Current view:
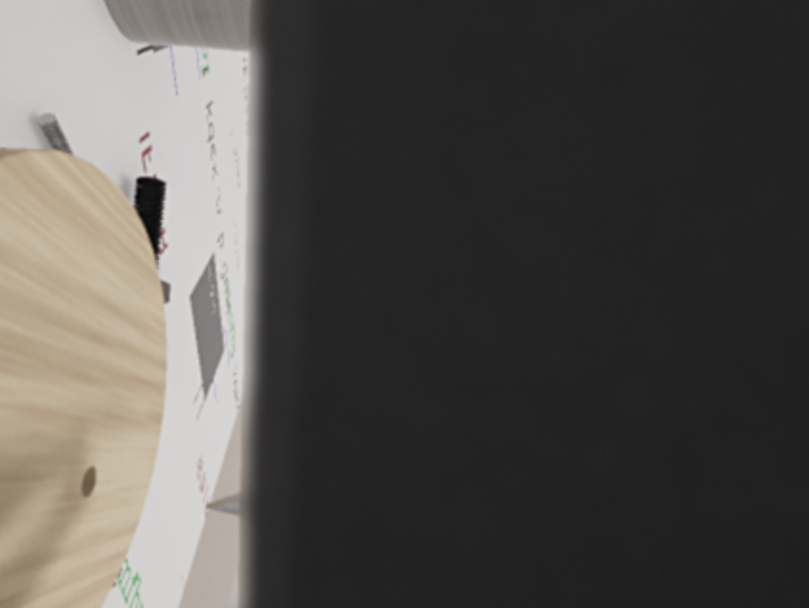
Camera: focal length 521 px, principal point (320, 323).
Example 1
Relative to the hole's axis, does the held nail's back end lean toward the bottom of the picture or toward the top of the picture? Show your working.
Tip at (205, 506)
10 mm back along its center line: (267, 502)
If it were straight, that would be at (267, 511)
The difference has a component of 9.2 px toward the top of the picture
At about 6.56 px/mm, that's 9.2 / 6.56 = 1.4 mm
Its back end leans asin(1.4 / 10) = 8° that way, so its tip points toward the bottom of the picture
So: up

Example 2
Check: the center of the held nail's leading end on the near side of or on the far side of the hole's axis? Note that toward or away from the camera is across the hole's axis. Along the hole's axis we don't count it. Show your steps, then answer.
Tip at (205, 506), hole at (89, 481)
Gap along the axis ≈ 21.4 mm
Pushed straight in, it lands at (77, 494)
Its miss has a component of 8.9 px to the near side
Scale that way ≈ 2.75 px/mm
Offset = 8.9 / 2.75 = 3.2 mm
So: near side
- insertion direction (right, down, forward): [-1.00, -0.07, 0.06]
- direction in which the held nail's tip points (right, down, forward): [-1.00, 0.03, -0.08]
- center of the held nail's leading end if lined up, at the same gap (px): (212, 492)
